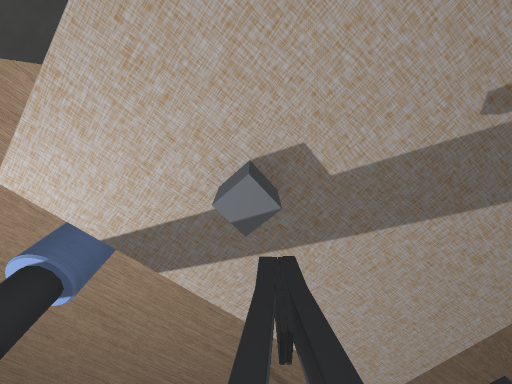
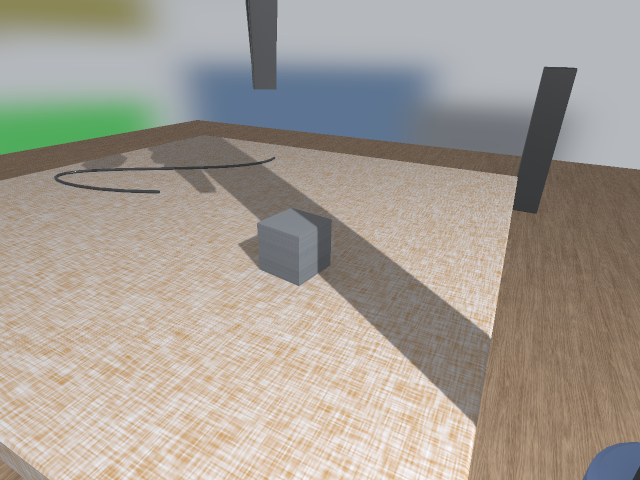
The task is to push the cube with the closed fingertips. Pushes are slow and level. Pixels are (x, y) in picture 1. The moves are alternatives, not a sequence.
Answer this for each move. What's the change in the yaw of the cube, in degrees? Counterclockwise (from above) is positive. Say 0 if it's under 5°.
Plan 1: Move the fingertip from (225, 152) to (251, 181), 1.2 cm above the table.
-39
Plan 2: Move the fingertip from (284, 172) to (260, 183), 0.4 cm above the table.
0
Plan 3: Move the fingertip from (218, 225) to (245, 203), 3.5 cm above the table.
0
